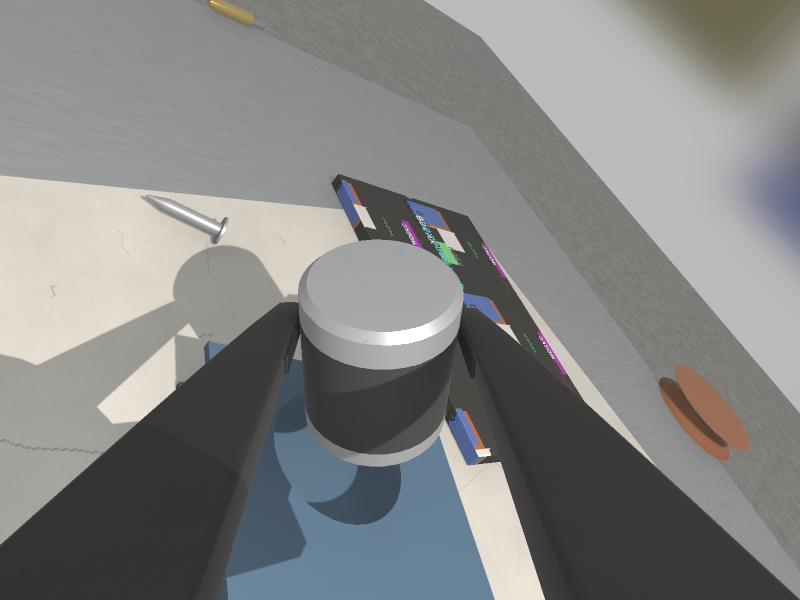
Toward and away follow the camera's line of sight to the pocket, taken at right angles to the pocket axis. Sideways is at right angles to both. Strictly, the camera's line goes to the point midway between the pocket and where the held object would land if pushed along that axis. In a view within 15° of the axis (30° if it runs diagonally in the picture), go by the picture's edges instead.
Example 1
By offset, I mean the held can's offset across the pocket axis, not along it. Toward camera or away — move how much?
1 mm toward the camera.
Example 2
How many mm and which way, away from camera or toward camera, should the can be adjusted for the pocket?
1 mm toward the camera.
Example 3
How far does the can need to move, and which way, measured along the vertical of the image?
2 mm toward the bottom
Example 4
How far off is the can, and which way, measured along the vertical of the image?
2 mm toward the top
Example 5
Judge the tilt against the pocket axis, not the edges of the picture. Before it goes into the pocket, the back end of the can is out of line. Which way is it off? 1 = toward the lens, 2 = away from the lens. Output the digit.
1
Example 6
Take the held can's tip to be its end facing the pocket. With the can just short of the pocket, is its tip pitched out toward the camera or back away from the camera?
Back away from the camera
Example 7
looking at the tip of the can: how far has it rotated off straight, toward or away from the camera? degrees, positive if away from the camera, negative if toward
+20°
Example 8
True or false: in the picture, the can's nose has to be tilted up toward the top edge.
True
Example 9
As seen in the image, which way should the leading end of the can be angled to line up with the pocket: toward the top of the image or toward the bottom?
top
